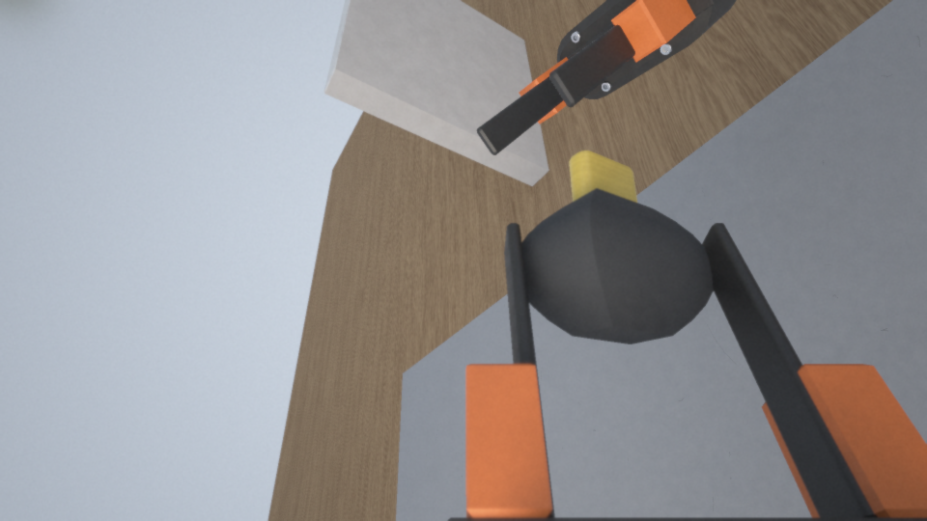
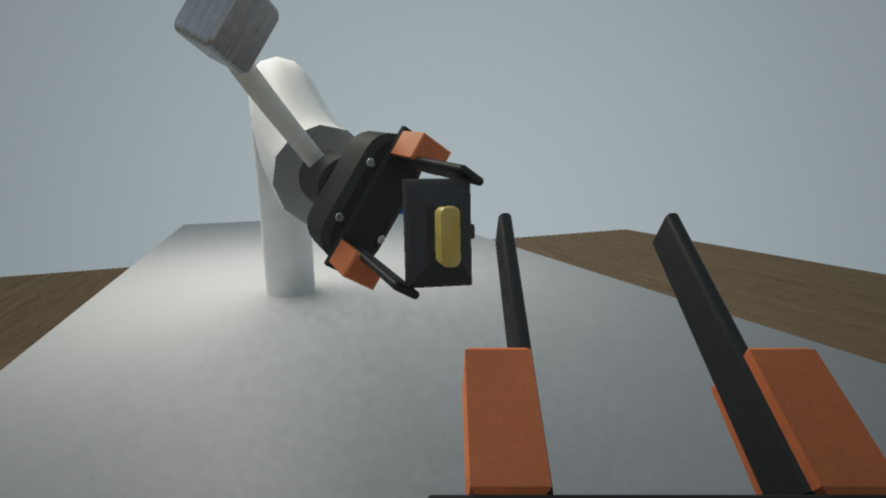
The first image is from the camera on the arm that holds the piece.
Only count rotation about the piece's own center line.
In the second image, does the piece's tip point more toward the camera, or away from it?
Toward
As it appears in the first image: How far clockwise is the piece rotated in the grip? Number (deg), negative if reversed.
+31.3
